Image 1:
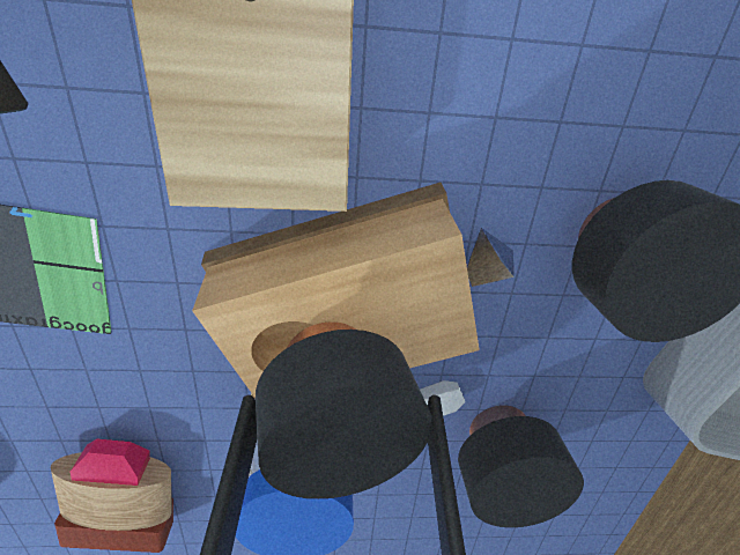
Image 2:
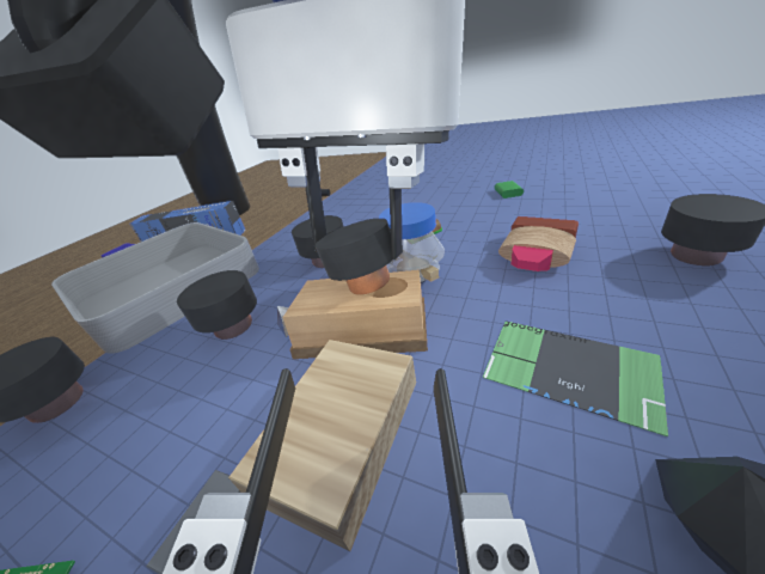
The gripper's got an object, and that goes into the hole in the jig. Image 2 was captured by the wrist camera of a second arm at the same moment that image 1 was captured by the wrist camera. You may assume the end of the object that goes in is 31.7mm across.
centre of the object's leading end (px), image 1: (325, 353)
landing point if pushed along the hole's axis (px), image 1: (325, 348)
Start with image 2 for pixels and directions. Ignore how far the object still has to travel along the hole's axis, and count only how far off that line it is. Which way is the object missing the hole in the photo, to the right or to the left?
It's missing it to the left.
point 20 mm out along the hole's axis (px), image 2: (382, 261)
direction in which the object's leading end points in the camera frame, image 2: [0.31, 0.86, 0.41]
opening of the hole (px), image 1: (294, 352)
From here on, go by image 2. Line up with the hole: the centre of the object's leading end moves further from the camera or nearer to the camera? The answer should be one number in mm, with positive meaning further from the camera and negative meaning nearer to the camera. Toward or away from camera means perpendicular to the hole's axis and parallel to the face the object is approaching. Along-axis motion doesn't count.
-4
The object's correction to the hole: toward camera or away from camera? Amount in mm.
Toward camera, 4 mm.
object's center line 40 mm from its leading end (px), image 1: (348, 444)
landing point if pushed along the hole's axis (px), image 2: (370, 287)
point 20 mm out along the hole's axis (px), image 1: (292, 395)
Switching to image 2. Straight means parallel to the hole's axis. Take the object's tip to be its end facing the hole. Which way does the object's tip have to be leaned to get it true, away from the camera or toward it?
Away
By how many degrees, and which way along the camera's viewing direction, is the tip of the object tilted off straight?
1.7° toward the camera
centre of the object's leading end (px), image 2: (370, 284)
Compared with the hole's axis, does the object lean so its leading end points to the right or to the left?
right
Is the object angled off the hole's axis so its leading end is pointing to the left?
no
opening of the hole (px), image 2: (386, 286)
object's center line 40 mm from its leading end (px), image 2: (351, 234)
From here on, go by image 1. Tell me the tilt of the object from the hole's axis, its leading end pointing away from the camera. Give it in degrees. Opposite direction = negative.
3.3
